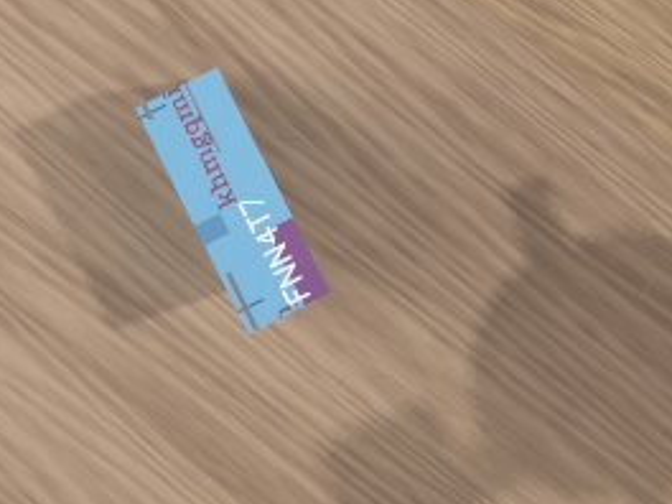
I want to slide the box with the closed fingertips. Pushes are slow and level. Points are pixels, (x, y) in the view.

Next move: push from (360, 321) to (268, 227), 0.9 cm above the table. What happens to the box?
It slides along with almost no turn.
